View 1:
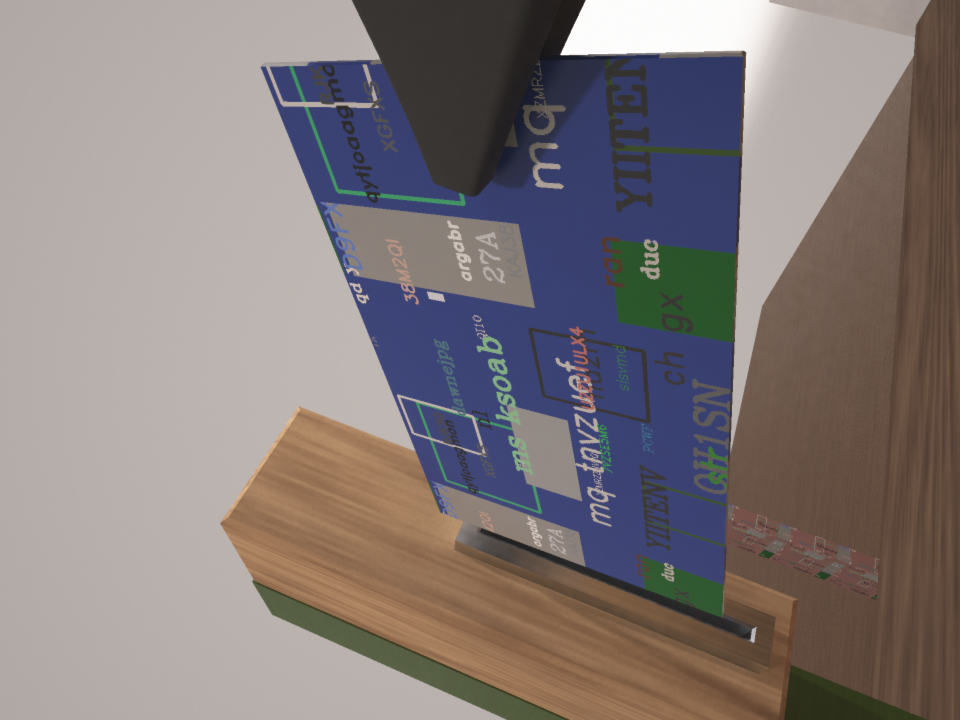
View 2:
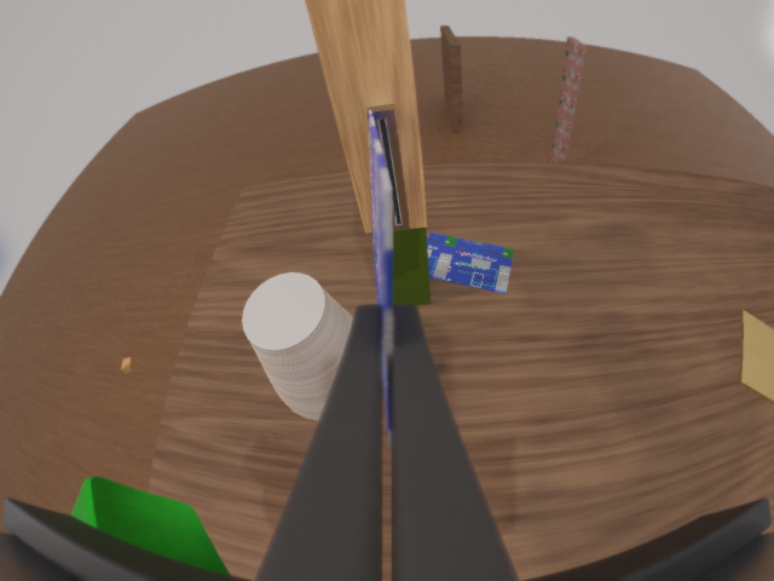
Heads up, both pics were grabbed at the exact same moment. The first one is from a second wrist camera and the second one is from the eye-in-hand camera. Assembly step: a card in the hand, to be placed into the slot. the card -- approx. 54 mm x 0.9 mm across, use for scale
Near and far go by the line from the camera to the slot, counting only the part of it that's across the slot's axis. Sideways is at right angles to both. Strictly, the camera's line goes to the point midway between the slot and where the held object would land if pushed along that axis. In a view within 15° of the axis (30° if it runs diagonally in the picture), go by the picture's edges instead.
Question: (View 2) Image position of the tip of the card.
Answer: (372,183)
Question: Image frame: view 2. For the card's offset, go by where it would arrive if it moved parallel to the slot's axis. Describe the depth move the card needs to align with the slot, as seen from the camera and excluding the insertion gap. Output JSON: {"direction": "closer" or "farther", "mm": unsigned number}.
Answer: {"direction": "farther", "mm": 9}
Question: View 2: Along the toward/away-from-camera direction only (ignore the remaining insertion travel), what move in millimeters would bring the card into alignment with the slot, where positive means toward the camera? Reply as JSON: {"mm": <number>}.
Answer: {"mm": -9}
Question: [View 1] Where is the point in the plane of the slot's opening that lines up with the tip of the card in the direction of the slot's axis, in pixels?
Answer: (554,586)
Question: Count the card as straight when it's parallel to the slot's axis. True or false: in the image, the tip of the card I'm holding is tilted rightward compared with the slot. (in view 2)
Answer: False
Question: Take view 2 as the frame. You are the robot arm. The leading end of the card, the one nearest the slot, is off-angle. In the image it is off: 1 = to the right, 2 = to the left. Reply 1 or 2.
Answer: 2
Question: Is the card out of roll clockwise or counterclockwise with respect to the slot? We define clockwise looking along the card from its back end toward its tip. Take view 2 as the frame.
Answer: clockwise
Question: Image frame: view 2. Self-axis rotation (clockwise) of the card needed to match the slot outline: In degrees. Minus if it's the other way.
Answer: -8
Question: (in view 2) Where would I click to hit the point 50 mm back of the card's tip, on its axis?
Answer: (378,248)
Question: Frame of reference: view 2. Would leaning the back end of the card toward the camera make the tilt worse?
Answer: Yes
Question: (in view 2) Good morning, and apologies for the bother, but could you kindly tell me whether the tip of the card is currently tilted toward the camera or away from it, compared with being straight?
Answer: Away
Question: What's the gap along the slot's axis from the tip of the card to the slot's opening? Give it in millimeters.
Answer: 15 mm
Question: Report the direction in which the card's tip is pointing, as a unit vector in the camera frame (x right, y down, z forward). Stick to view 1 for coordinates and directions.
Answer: [0.20, 0.74, 0.64]
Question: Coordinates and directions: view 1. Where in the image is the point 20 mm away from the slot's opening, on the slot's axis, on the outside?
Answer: (637,538)
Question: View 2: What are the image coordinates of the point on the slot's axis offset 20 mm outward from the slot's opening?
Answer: (392,209)
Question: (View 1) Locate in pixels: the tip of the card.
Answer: (566,557)
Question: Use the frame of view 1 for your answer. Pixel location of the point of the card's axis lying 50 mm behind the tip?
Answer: (518,342)
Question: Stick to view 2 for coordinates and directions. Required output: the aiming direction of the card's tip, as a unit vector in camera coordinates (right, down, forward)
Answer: [-0.07, -0.58, 0.81]
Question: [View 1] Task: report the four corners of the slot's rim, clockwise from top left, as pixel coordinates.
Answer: (485,521), (751,627), (750,638), (481,531)
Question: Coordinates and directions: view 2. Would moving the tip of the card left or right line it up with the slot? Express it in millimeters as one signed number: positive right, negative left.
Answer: 8
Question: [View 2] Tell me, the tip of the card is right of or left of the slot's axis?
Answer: left
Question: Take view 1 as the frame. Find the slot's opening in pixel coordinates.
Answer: (612,578)
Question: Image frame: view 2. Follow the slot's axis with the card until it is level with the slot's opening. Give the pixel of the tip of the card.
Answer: (373,160)
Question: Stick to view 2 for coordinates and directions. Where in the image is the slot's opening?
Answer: (391,178)
